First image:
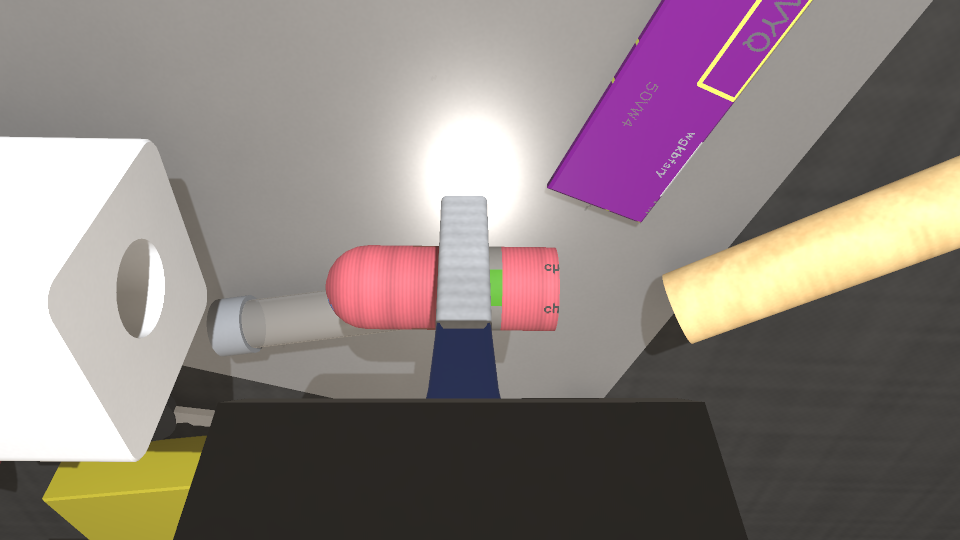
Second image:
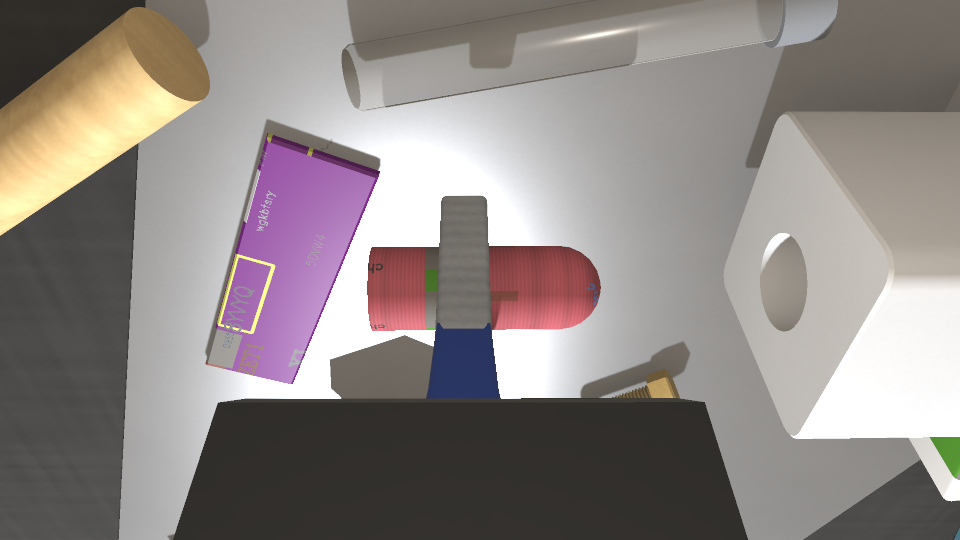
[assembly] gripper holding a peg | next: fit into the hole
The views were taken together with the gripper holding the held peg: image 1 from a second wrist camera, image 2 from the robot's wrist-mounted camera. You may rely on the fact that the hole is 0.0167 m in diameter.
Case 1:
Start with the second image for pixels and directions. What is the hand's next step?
It's lined up and straight, so push it straight in.
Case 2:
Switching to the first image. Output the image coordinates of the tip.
(327, 286)
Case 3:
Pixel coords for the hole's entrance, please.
(142, 288)
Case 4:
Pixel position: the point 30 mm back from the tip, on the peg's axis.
(506, 288)
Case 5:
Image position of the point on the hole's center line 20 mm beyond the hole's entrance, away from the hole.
(261, 289)
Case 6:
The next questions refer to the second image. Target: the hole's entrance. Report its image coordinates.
(781, 282)
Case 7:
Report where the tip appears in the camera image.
(599, 287)
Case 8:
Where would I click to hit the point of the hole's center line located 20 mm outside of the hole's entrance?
(665, 282)
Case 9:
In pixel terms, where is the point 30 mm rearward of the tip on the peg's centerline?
(421, 288)
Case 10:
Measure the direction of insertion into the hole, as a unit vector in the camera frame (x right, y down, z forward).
[1.00, -0.01, 0.03]
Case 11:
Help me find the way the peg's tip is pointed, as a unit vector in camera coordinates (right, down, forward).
[1.00, -0.01, 0.03]
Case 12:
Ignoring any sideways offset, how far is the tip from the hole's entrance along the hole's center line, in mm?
31.2 mm
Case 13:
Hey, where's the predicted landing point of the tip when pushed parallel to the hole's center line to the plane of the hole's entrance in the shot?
(780, 286)
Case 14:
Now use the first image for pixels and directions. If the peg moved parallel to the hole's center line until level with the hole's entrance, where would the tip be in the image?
(140, 284)
